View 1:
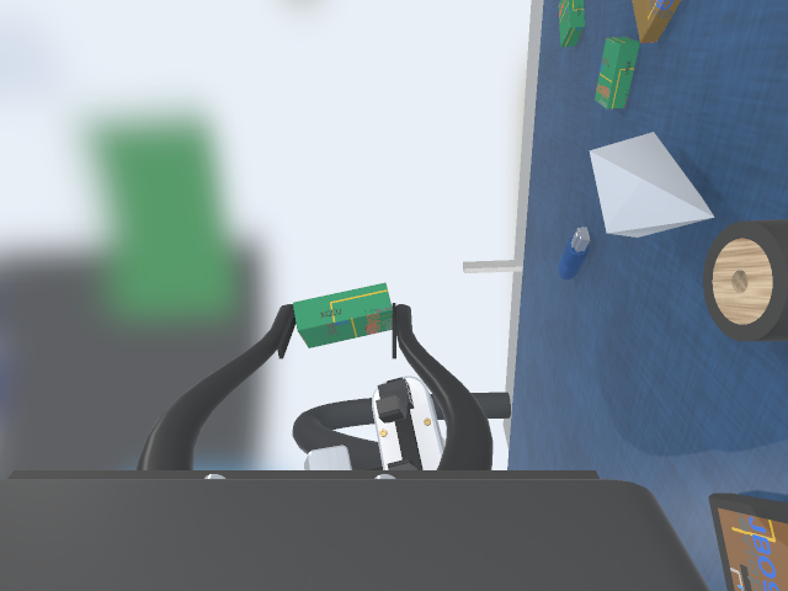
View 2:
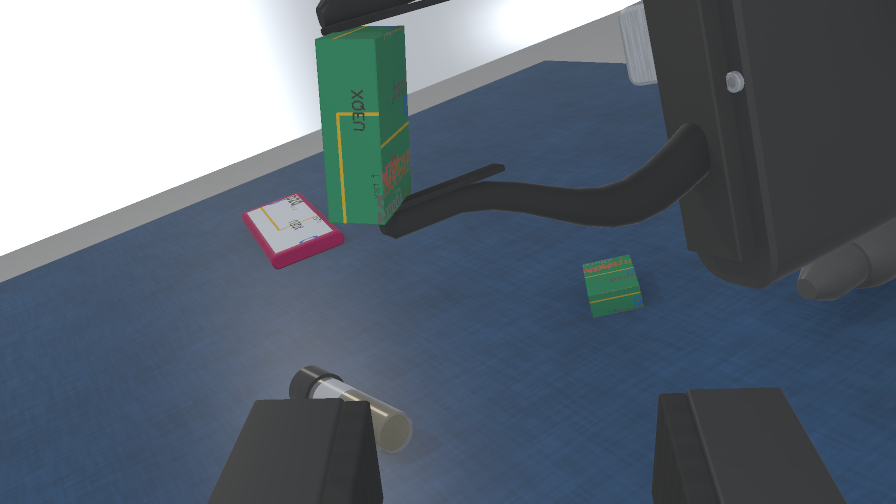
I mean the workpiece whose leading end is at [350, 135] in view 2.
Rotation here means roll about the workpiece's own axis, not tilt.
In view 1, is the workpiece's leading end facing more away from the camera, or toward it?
away
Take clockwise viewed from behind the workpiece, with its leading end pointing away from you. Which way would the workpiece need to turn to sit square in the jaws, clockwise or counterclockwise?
clockwise
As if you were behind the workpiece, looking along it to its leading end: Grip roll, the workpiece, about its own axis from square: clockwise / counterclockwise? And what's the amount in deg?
13.3 deg counterclockwise
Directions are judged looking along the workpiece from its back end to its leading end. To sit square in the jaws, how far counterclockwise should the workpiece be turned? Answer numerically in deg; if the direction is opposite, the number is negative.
-13.3
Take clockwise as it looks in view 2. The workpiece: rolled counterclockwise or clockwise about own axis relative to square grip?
clockwise
